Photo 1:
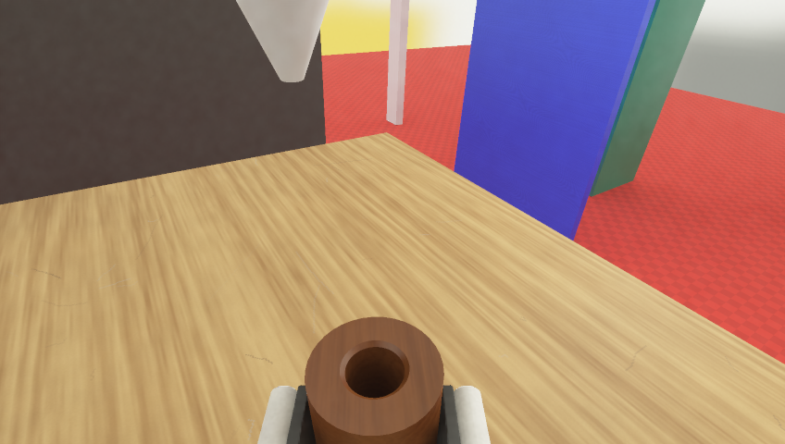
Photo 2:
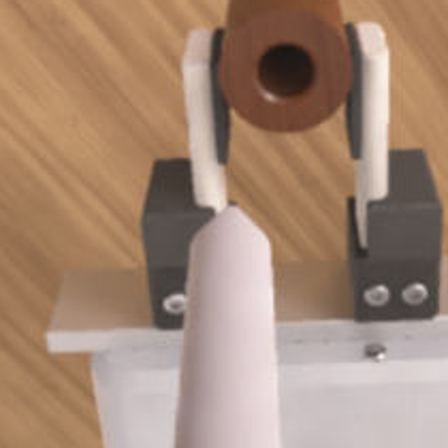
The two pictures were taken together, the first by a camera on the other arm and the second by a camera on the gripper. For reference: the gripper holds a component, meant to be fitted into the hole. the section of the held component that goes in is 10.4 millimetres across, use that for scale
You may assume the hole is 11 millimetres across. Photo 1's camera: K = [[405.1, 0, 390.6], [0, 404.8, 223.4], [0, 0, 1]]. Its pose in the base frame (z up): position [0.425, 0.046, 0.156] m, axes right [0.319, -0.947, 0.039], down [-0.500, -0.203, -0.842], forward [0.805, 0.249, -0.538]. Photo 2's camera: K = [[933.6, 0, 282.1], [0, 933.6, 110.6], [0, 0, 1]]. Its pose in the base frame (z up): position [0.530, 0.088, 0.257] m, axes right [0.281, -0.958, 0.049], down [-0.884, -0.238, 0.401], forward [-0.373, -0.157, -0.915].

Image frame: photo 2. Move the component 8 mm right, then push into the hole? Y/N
Yes. It's already straight, so go ahead.
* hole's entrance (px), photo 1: (374,367)
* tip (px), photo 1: (292,79)
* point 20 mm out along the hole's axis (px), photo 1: (371,285)
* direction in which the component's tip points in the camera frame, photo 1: [-0.03, 0.81, 0.58]
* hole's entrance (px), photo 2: (285,73)
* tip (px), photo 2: (231,213)
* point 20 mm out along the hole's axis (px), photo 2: (287,118)
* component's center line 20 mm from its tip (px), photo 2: (229,305)
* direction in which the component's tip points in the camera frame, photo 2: [-0.04, -0.45, 0.89]
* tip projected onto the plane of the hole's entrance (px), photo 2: (242,74)
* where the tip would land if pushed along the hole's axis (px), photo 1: (330,367)
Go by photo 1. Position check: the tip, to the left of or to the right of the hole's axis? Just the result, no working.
left
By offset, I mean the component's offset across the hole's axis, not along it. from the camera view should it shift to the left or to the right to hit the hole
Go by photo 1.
to the right
